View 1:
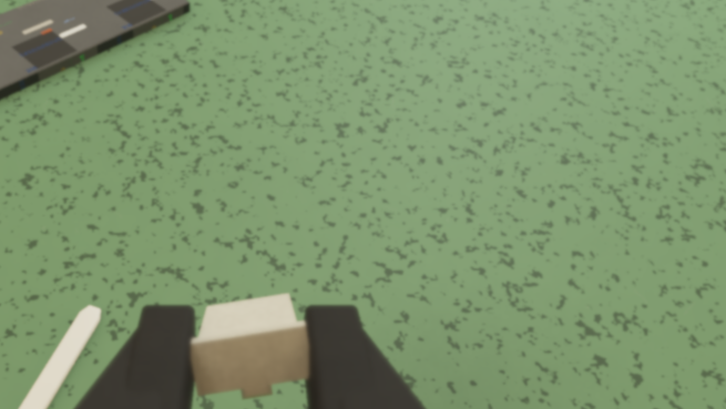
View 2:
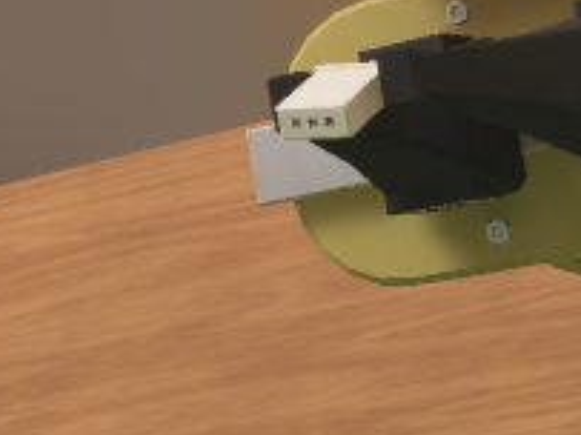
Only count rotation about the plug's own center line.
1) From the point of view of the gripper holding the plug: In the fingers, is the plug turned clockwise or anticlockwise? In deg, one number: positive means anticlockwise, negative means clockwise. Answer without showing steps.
9
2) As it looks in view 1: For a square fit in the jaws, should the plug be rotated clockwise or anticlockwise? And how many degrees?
9° clockwise
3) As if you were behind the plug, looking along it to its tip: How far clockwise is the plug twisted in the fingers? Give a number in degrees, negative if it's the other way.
-9
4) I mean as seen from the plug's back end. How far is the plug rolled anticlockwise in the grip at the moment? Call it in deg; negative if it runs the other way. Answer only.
9
